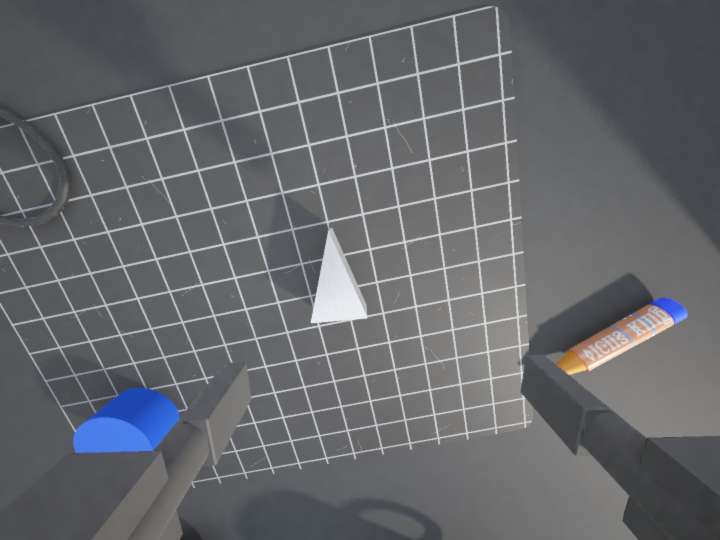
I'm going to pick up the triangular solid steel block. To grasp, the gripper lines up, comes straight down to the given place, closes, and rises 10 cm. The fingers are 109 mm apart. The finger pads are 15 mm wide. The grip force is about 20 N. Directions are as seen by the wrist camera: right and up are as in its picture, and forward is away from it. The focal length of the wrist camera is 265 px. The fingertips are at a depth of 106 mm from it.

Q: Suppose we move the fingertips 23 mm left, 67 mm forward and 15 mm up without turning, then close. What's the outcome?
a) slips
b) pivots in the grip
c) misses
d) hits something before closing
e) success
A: e

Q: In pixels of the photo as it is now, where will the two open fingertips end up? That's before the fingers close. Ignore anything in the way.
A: [256, 315] and [423, 311]

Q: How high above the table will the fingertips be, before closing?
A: 15 mm

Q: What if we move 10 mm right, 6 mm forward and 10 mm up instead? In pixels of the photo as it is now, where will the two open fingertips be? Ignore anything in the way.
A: [279, 350] and [536, 343]

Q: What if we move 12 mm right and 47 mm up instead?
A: [279, 263] and [552, 256]

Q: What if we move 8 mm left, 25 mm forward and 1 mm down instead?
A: [253, 362] and [474, 357]

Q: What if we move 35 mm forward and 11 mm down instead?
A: [277, 373] and [482, 368]

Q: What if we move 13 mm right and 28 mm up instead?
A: [281, 309] and [554, 302]

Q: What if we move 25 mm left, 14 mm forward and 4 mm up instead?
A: [207, 360] and [449, 354]

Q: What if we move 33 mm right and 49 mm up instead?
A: [332, 258] and [604, 252]

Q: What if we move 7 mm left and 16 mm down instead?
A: [231, 422] and [504, 415]
